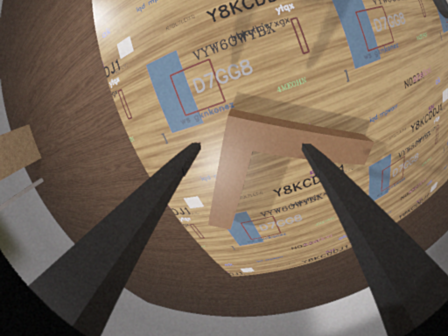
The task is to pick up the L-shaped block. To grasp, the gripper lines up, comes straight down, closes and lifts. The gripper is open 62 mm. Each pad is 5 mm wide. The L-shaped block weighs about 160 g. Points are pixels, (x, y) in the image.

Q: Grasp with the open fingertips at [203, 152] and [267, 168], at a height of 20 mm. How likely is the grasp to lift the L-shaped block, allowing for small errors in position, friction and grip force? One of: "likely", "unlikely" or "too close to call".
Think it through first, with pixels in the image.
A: Way in: clear.
The fingers overlap it by 4 mm from their tips.
Width at the pads: 26 mm
Once gripped, the pads press on it head-on.
Weight: about 160 g
Center of mass: [269, 164], 35 mm horizontally from the middle of where it's gripped
The pads can hold that.
Answer: likely
